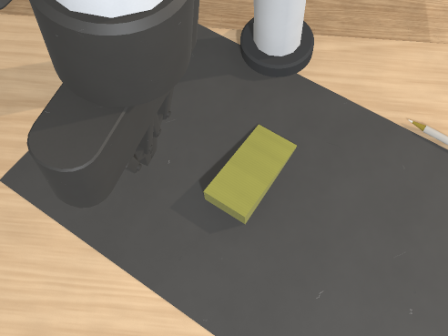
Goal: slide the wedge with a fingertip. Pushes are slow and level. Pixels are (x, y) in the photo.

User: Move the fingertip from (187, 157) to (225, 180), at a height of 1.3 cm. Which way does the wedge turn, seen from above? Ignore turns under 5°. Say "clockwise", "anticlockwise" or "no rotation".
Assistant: anticlockwise
